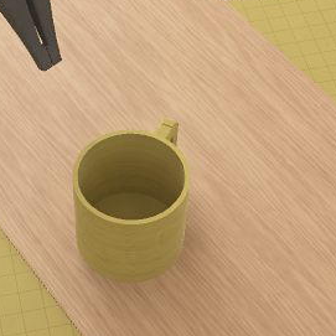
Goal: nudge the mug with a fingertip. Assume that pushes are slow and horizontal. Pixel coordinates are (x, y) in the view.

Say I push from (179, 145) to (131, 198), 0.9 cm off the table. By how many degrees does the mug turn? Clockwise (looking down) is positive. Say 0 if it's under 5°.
-11
